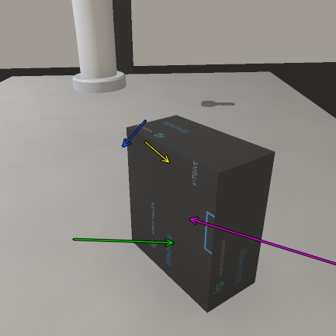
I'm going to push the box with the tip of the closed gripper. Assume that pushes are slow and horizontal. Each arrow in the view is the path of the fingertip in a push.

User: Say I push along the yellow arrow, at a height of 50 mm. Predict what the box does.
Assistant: It slides along with almost no turn.
